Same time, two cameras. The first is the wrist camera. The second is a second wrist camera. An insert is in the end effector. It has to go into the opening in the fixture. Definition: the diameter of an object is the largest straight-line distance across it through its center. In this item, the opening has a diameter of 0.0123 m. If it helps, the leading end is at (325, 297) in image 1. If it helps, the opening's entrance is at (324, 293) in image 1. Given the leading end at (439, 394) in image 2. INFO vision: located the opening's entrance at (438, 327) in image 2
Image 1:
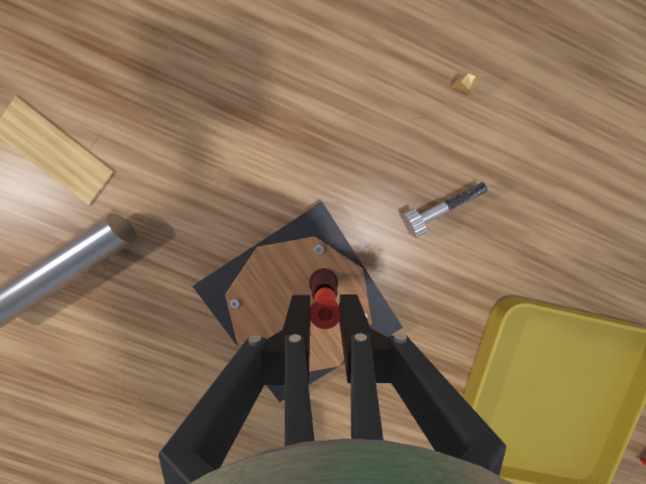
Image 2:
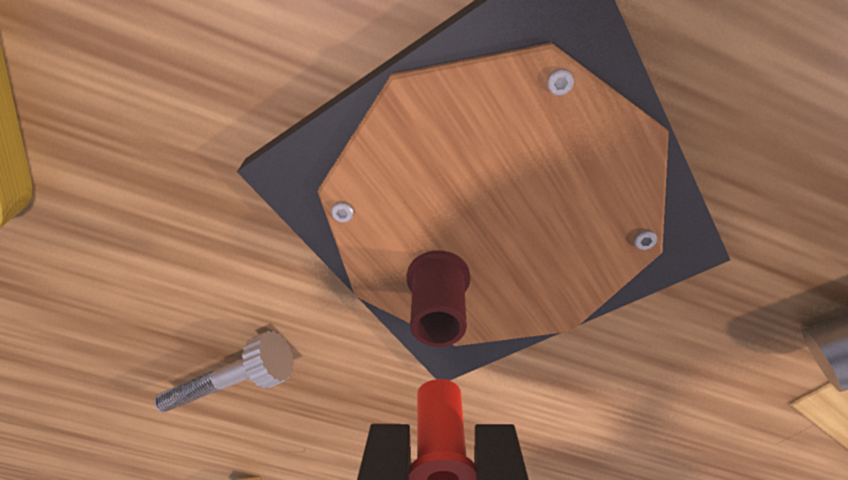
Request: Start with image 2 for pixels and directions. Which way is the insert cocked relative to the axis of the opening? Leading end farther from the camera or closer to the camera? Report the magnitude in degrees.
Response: Farther, 0.1°

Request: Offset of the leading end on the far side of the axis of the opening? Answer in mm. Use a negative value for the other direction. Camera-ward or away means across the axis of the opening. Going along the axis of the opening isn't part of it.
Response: 4

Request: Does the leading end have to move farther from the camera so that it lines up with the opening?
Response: No
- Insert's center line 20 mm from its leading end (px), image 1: (325, 311)
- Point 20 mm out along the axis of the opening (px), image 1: (325, 304)
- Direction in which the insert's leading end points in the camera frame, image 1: [0.01, -0.17, 0.99]
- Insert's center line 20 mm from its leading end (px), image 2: (442, 464)
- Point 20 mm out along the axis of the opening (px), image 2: (438, 383)
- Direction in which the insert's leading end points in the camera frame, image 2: [-0.01, -0.57, 0.82]
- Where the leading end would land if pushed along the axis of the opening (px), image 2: (439, 338)
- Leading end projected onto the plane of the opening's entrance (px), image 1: (324, 286)
